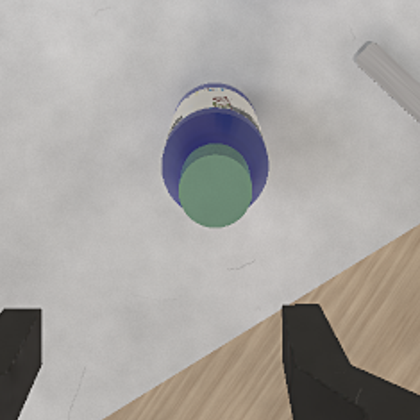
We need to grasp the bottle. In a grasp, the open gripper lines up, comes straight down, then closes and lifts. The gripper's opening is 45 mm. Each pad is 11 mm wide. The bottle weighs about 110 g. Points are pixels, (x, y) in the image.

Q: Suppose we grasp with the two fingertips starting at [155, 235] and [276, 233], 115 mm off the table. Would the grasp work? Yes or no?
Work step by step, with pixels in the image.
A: Way in: clear.
Between the pads: nothing. They close 5 mm short of it.
Answer: No
